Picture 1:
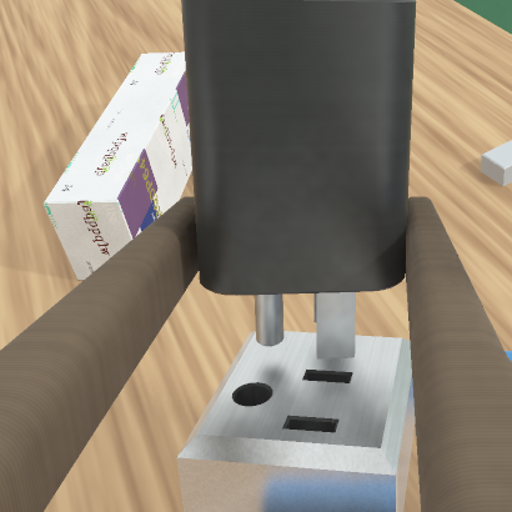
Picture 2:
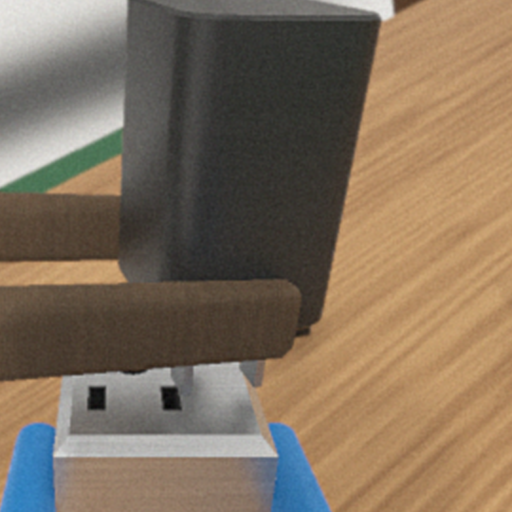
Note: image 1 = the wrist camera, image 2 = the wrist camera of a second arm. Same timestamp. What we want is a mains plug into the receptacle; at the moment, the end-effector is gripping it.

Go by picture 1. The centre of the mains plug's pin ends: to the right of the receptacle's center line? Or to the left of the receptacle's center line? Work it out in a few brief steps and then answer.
Leading end at (304, 339), receptacle at (288, 396)
Gap along the axis ≈ 2.9 mm
Pushed straight in, it lands at (304, 354)
Its miss has a component of 18.9 px right
Scale that way ≈ 6.01 px/mm
Offset = 18.9 / 6.01 = 3.1 mm
Answer: Right

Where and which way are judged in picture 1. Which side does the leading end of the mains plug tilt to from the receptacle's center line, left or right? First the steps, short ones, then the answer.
Leading end at (304, 339)
50 mm back along its center line: (300, 47)
If it were straight, that would be at (288, 48)
The difference has a component of 12.0 px right
At about 6.7 px/mm, that's 12.0 / 6.7 = 1.8 mm
Its rear end leans asin(1.8 / 50) = 2° that way, so its leading end points left
Answer: Left

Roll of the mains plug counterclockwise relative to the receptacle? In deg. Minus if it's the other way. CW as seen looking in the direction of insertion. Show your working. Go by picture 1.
Across its leading end, its midline runs from (256, 341) to (350, 337)
Matched to the receptacle, that would run from (258, 335) to (350, 343)
So it's rolled about 14° counterclockwise
Answer: +14

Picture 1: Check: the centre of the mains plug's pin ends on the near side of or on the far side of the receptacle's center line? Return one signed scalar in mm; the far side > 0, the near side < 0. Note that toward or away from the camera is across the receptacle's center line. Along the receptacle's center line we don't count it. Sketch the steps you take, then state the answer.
Picture 1: leading end at (304, 339), receptacle at (288, 396)
Picture 2: leading end at (204, 367), receptacle at (133, 382)
Let g be the gap along the axis, d the offset away from picture 1's camera, and s the offset to the right in picture 1
s ≈ 3.1 mm
In picture 1 it looks 9.4 mm out along the axis: 0.82 g + 0.57 d - 0.01 s = 9.4
In picture 2 it looks 12.6 mm across the axis (right is positive): 0.95 d + 0.3 s = 12.6
Solving: g = 3.0 mm, d = 12.3 mm
Answer: +12.3
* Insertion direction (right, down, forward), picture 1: [0.00, 0.93, 0.36]
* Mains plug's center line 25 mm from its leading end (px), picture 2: (219, 233)
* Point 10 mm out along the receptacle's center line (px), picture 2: (133, 332)
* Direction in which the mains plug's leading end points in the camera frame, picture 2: [-0.03, 0.86, 0.52]
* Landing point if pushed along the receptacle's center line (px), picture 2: (203, 381)

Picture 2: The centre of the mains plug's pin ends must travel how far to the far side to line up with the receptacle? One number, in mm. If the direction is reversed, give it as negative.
-1.4

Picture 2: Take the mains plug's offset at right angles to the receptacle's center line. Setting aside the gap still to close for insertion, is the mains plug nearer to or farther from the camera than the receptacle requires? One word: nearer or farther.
farther
